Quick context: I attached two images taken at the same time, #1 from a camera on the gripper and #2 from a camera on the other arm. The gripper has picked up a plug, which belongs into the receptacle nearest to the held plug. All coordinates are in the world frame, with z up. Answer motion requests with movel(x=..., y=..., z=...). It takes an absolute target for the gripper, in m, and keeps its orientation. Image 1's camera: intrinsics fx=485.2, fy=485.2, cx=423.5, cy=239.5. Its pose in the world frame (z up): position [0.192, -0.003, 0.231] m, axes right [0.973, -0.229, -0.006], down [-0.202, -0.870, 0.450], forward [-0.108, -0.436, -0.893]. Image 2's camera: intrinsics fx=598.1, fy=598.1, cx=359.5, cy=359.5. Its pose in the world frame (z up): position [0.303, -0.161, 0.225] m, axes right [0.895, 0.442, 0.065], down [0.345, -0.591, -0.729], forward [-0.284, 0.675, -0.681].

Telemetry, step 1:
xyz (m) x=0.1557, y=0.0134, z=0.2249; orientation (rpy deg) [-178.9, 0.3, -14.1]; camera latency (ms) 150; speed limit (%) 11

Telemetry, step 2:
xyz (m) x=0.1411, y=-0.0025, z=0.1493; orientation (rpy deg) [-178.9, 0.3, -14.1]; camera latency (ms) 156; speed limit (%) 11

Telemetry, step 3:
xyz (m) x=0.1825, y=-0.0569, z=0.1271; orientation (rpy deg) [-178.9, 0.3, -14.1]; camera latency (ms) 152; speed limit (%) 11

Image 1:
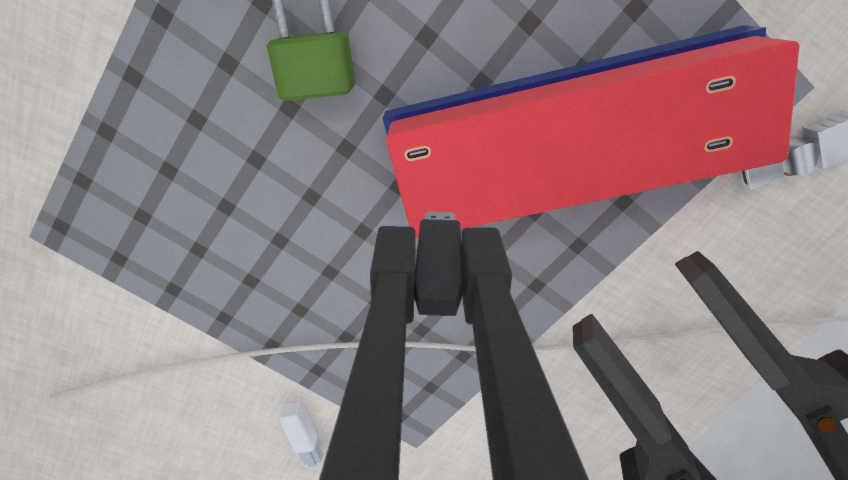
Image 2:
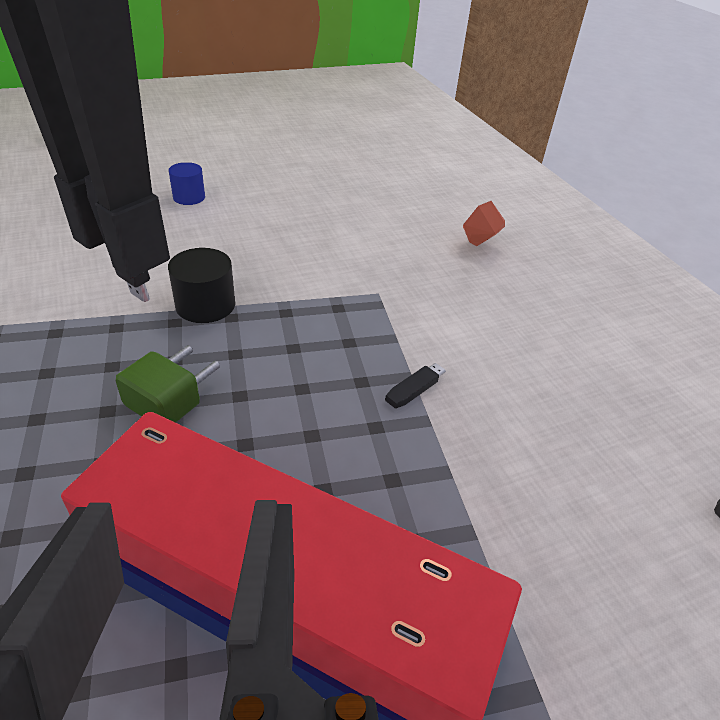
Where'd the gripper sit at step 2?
x=0.1411, y=-0.0025, z=0.1493
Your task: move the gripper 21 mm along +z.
movel(x=0.1825, y=-0.0569, z=0.1481)
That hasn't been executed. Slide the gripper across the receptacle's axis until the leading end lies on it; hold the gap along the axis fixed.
movel(x=0.1745, y=-0.0586, z=0.1271)
